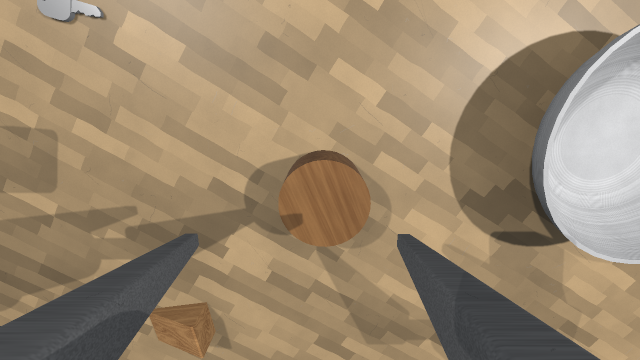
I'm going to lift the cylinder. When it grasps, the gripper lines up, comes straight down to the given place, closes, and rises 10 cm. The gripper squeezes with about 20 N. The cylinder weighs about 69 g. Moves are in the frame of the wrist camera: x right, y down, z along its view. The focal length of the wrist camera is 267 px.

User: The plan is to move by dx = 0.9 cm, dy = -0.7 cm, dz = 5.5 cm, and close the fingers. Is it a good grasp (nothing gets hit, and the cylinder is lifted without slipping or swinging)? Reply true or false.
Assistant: false

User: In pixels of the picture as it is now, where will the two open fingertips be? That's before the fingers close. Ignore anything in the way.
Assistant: (250, 210) and (387, 211)

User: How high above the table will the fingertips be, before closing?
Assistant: 4.1 cm
